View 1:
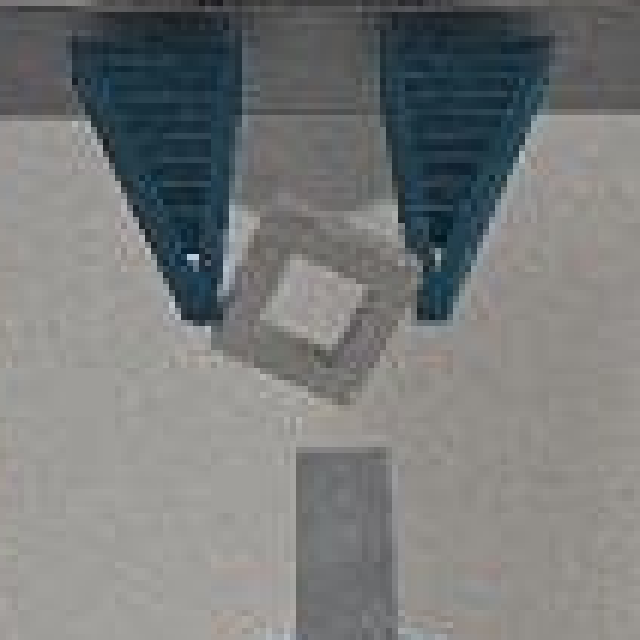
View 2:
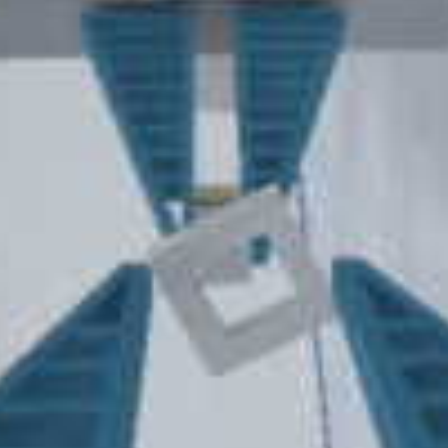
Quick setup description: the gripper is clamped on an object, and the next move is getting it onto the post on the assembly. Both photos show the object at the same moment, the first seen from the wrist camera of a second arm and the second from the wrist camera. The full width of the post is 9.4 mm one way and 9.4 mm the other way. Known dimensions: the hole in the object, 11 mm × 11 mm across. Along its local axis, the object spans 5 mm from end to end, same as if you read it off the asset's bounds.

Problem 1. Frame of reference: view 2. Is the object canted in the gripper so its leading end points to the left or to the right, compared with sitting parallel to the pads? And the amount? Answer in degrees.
Can't tell exactly from this view: probably between 9 deg left and 19 deg right. I'd look again from closer, or from another side.

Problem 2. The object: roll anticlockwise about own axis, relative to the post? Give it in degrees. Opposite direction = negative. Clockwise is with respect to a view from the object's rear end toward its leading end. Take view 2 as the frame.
27

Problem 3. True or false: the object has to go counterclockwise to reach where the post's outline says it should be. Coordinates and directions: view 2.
False.

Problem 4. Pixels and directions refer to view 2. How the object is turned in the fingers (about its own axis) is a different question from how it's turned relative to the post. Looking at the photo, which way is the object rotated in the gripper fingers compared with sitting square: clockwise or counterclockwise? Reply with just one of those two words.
counterclockwise

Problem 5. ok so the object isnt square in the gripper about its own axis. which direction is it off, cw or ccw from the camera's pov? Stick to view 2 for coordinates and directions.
ccw

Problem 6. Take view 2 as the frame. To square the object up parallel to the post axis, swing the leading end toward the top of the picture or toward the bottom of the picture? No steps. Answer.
Down

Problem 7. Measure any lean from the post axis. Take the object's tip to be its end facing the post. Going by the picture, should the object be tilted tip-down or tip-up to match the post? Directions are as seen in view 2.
tip-down

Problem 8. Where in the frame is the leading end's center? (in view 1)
x=315, y=313

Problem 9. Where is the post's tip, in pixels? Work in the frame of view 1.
x=341, y=472

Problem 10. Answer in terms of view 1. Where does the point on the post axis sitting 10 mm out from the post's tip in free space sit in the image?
x=339, y=406

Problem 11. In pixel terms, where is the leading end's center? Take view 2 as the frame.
x=242, y=275

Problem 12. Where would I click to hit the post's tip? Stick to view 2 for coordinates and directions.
x=221, y=257

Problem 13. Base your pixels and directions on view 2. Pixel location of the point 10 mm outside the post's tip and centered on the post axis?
x=222, y=264

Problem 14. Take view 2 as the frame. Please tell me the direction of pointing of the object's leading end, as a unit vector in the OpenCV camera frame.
[-0.04, -0.36, 0.93]

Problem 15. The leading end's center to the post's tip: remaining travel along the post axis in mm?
25.1 mm

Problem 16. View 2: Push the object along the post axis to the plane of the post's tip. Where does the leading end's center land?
x=237, y=254

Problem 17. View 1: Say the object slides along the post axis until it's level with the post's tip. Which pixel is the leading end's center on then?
x=317, y=470

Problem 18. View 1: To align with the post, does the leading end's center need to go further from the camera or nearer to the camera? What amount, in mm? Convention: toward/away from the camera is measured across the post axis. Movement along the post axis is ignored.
0.4 mm further
